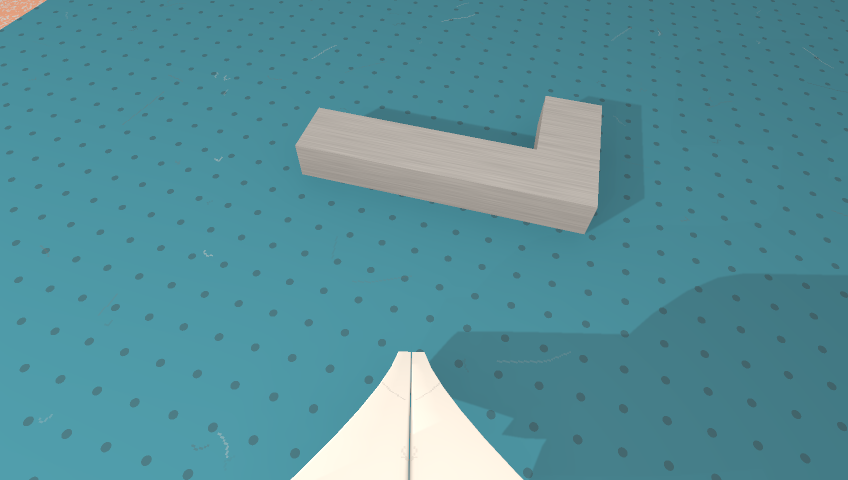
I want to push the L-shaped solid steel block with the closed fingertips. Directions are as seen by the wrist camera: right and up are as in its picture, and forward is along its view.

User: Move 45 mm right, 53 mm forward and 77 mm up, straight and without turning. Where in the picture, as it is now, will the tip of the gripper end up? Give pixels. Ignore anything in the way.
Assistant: (533, 125)

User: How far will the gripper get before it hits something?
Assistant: About 61 mm
